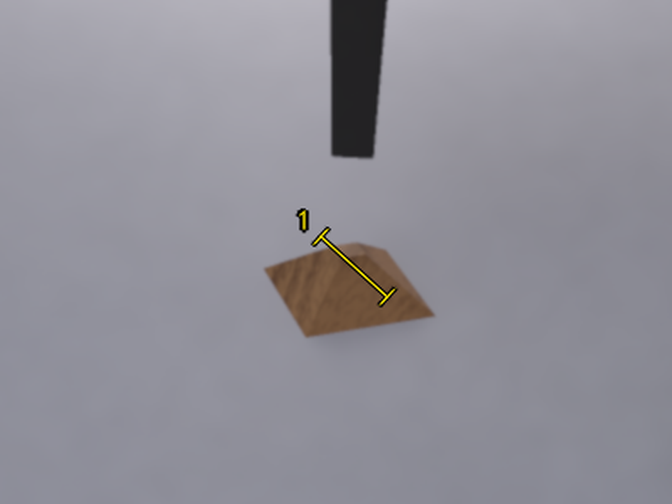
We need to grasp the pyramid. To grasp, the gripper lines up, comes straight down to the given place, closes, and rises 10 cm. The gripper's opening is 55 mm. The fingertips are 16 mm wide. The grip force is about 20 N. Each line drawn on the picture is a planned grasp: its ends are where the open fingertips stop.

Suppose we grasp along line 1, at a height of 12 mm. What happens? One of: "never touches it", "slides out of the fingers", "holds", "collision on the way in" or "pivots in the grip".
slides out of the fingers
